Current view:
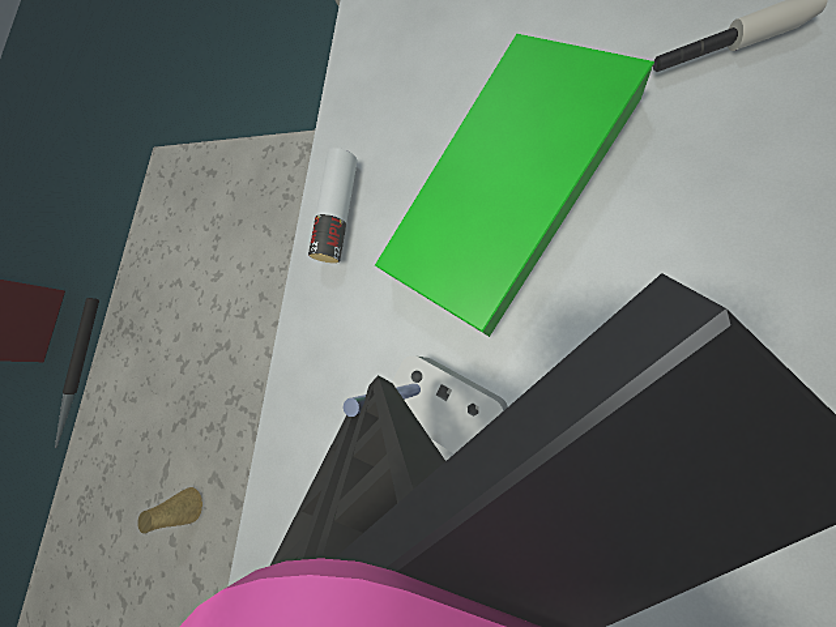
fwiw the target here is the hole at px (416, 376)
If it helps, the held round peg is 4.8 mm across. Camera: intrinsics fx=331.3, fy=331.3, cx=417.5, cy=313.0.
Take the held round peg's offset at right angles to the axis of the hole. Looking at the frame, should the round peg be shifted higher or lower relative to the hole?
Higher
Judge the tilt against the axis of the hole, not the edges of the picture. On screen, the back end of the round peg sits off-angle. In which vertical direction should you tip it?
Up
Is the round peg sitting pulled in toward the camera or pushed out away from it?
Pulled in toward the camera, 7 mm.
